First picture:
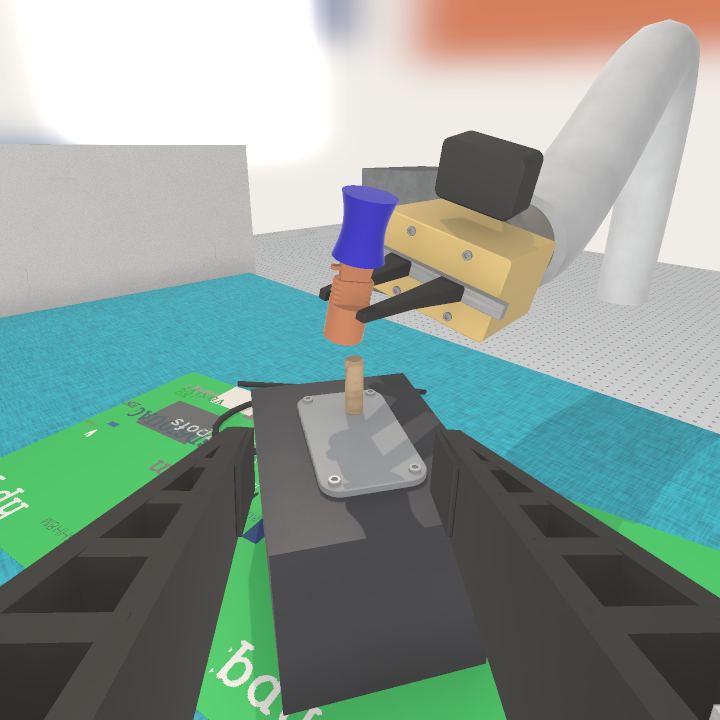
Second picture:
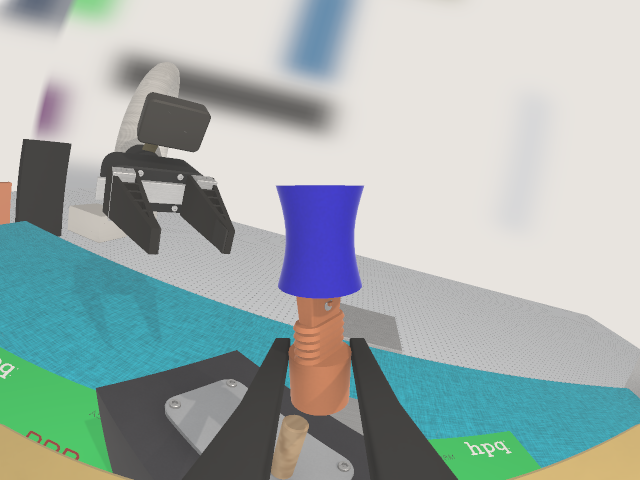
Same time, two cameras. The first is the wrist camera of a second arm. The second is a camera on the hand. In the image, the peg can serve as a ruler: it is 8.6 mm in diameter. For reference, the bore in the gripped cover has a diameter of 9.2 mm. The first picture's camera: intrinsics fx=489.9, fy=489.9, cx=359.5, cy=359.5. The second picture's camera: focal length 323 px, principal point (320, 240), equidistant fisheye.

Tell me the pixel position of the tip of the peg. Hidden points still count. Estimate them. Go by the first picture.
(354, 358)
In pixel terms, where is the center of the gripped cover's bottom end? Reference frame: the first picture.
(342, 335)
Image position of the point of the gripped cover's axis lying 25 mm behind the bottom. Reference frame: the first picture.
(352, 284)
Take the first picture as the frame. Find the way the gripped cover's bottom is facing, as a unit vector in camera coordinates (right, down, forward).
[-0.19, 0.82, 0.54]
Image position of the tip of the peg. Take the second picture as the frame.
(296, 422)
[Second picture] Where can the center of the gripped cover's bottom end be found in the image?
(319, 398)
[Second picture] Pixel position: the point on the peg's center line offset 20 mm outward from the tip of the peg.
(310, 373)
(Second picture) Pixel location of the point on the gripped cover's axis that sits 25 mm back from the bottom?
(319, 326)
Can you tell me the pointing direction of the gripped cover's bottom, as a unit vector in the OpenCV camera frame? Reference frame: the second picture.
[0.00, 0.99, 0.17]
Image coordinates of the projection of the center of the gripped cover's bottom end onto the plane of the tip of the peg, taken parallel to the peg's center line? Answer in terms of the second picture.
(312, 421)
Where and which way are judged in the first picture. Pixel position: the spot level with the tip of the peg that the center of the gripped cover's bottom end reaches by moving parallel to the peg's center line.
(343, 356)
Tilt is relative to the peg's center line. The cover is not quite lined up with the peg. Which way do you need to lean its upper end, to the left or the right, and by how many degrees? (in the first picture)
To the left, 10.1°
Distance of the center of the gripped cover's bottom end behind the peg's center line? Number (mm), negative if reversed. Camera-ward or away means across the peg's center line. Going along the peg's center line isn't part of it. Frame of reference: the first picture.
2.0
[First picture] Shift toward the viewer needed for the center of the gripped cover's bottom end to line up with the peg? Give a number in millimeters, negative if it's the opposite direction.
2.0
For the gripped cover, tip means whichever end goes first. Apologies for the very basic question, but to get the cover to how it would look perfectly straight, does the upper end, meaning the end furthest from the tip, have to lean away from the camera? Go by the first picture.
Yes
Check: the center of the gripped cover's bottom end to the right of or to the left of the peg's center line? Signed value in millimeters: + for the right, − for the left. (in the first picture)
-5.0
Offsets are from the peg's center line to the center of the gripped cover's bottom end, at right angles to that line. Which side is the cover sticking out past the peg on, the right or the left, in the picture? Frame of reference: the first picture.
left
